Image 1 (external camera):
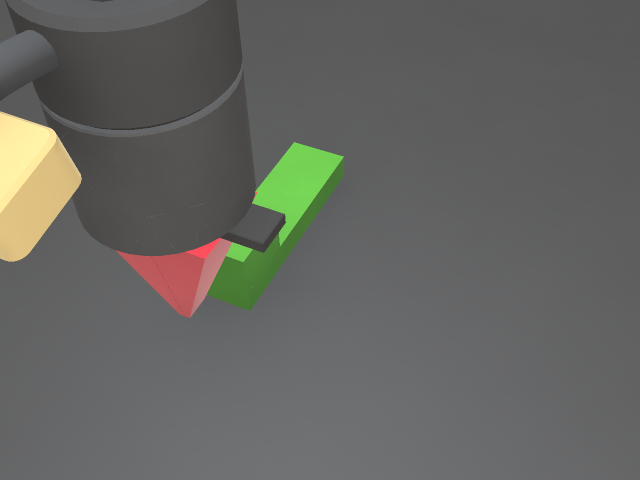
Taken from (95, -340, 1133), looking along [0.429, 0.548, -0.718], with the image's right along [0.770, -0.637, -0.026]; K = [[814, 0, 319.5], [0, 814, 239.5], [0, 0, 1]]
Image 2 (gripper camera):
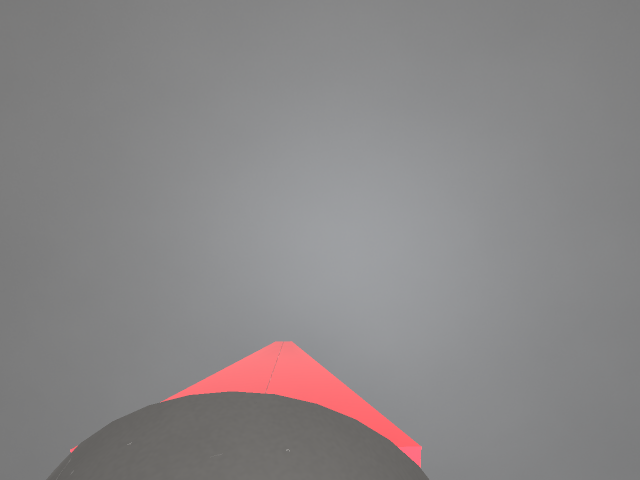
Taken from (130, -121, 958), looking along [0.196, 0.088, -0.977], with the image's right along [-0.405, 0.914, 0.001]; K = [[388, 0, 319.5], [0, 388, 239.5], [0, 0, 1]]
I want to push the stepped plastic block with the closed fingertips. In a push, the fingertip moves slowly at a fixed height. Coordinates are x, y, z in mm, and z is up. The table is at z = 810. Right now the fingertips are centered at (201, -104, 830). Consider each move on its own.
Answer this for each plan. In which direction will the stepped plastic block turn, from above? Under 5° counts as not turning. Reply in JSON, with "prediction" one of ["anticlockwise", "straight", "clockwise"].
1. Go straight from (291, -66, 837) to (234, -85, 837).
{"prediction": "straight"}
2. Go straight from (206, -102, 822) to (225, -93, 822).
{"prediction": "straight"}
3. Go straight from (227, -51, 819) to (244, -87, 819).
{"prediction": "anticlockwise"}
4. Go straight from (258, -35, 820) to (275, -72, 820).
{"prediction": "clockwise"}
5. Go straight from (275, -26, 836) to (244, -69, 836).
{"prediction": "anticlockwise"}
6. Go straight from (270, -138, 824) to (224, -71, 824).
{"prediction": "clockwise"}
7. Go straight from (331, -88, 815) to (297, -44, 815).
{"prediction": "anticlockwise"}
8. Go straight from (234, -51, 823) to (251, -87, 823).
{"prediction": "anticlockwise"}
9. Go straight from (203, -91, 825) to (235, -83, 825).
{"prediction": "straight"}
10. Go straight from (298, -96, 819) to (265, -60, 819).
{"prediction": "anticlockwise"}
